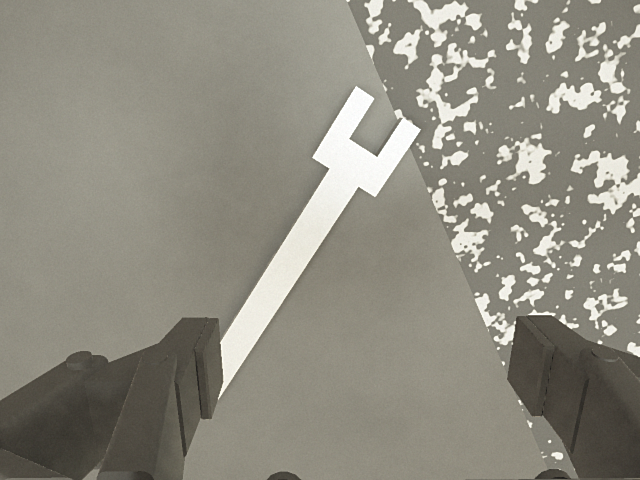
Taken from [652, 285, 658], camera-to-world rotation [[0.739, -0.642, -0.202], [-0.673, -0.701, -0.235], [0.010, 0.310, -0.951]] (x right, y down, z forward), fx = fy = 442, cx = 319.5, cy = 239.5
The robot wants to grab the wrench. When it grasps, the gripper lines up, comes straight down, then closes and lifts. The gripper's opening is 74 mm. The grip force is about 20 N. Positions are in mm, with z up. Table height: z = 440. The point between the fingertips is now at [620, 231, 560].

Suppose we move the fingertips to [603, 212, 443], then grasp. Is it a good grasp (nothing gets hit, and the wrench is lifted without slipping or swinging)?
No

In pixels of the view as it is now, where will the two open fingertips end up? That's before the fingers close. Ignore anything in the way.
[270, 271] and [412, 270]

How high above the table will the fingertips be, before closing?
3 mm
